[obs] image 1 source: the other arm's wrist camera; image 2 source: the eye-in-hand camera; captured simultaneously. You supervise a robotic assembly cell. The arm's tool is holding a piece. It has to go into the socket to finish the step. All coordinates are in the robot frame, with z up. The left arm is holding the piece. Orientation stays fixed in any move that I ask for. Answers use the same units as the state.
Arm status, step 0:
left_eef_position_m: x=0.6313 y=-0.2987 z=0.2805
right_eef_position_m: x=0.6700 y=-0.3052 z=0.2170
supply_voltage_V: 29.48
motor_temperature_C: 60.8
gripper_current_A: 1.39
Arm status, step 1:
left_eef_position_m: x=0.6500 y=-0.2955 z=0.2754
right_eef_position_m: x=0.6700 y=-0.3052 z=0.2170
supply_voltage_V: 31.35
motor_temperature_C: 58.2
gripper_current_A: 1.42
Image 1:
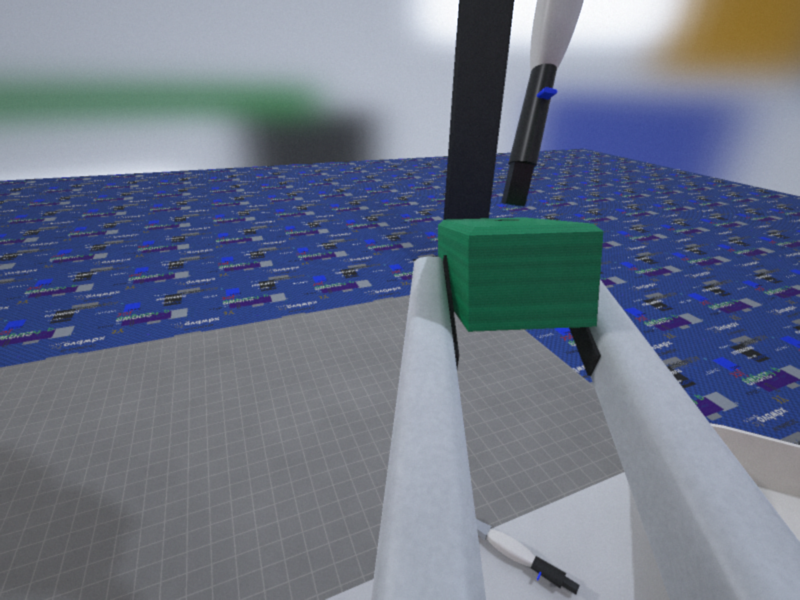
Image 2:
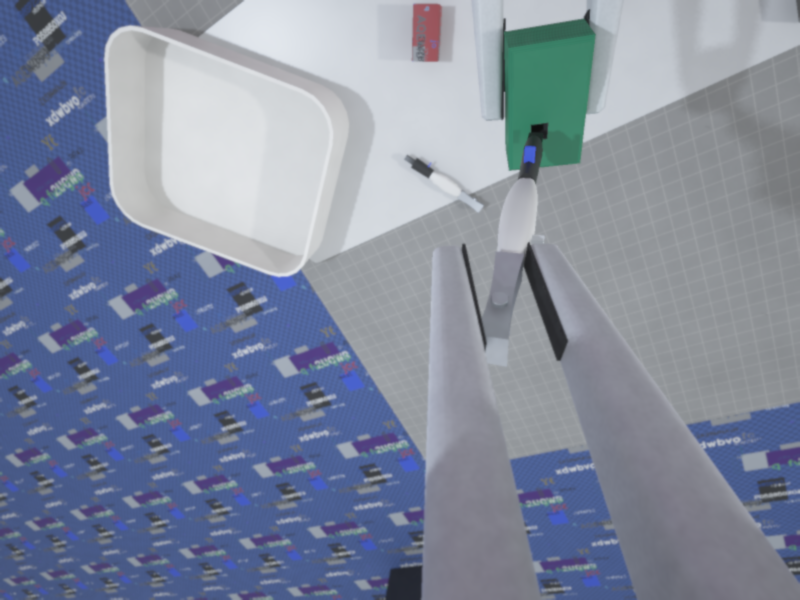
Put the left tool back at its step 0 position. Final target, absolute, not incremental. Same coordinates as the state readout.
x=0.6313 y=-0.2987 z=0.2805
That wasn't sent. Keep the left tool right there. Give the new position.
x=0.6500 y=-0.2955 z=0.2754
